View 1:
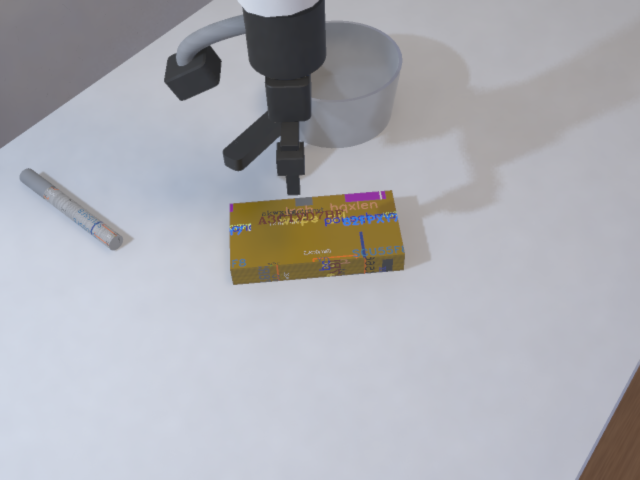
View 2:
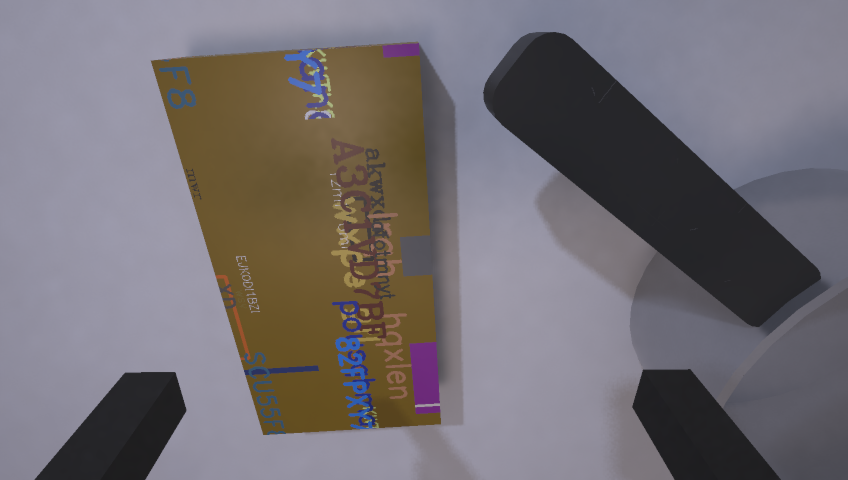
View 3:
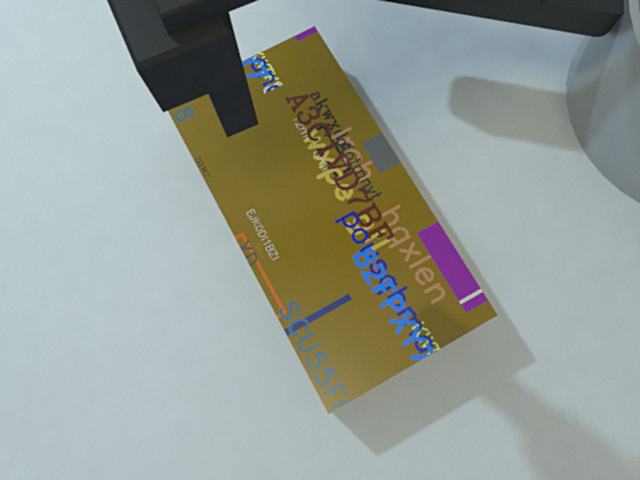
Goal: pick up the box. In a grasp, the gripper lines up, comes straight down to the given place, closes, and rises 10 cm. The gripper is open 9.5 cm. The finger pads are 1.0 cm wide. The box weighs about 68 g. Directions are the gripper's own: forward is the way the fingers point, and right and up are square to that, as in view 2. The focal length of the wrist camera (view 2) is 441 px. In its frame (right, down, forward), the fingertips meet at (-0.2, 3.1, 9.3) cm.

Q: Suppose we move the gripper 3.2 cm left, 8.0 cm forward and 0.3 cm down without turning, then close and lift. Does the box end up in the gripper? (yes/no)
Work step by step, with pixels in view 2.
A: Open fingertips: (199, 238) and (452, 238)
Their height above the table: 1.1 cm
Way in: clear.
The fingers overlap it by 1.2 cm from their tips.
Width at the pads: 7.8 cm
Once gripped, the pads press on it head-on.
Weight: about 68 g
Center of mass: (330, 264), 1.1 cm horizontally from the middle of where it's gripped
The pads can hold that.
Answer: yes

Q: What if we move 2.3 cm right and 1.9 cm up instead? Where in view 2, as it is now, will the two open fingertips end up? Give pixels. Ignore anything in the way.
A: (282, 308) and (769, 307)

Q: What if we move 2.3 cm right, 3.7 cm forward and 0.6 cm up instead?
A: (326, 274) and (660, 274)

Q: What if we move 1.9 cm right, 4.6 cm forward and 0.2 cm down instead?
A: (320, 282) and (625, 282)

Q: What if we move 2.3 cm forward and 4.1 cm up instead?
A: (193, 164) and (626, 166)

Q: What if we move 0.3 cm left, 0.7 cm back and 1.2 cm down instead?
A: (167, 457) and (625, 453)

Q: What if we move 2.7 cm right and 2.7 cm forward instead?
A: (336, 312) and (689, 311)
